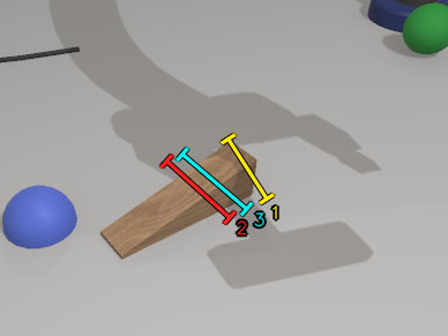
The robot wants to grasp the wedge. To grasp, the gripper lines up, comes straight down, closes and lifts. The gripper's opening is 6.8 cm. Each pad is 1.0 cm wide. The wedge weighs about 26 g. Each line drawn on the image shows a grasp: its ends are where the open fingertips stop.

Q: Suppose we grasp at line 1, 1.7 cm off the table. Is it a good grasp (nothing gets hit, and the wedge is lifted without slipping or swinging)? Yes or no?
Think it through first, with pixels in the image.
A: Open fingertips: [228, 138] and [266, 198]
Way in: clear.
The fingers overlap it by 1.3 cm from their tips.
They meet a corner or a slope.
That's too steep for friction to hold.
Answer: No
